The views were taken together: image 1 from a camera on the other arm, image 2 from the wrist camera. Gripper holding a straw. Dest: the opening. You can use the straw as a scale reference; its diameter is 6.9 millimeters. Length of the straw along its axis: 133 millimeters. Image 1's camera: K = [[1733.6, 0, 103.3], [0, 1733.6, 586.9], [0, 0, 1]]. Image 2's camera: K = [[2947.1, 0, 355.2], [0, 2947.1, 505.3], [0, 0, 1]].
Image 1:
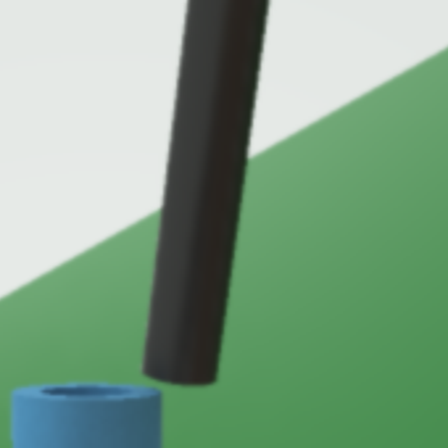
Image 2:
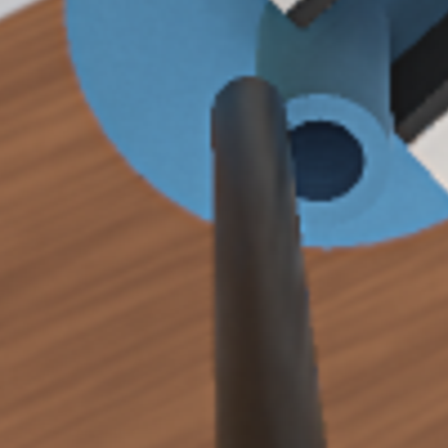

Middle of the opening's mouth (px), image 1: (86, 391)
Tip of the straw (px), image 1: (179, 375)
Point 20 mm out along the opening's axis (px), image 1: (86, 160)
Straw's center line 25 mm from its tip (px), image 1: (216, 89)
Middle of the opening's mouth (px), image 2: (319, 161)
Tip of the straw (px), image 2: (248, 113)
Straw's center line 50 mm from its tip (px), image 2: (258, 257)
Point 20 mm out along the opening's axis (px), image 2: (317, 256)
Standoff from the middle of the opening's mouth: 1.3 mm
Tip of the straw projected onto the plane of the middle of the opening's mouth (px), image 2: (249, 107)
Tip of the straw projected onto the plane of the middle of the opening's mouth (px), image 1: (178, 389)
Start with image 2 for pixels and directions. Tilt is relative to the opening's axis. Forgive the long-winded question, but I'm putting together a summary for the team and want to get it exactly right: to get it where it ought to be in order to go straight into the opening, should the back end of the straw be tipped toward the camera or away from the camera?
Away
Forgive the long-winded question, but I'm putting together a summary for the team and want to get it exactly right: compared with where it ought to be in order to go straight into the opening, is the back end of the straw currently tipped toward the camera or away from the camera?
Toward
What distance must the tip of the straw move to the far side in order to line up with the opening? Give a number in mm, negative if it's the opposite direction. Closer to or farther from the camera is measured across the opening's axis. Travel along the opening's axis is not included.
5.0
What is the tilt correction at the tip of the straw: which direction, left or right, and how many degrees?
Right, 2°
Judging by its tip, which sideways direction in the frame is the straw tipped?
Left
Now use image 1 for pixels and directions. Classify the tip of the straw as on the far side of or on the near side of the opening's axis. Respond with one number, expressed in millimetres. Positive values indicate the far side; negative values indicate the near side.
1.5
